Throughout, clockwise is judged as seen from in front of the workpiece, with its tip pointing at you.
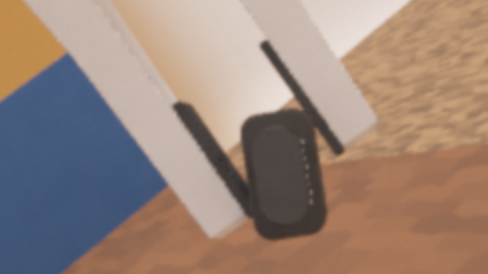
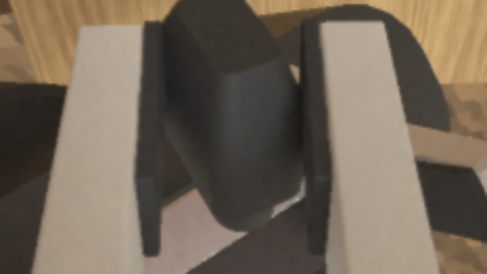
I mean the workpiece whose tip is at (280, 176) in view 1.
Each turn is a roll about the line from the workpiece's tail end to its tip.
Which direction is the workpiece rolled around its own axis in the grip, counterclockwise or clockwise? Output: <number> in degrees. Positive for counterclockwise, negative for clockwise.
-26
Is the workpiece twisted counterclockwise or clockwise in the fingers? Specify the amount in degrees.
26° clockwise
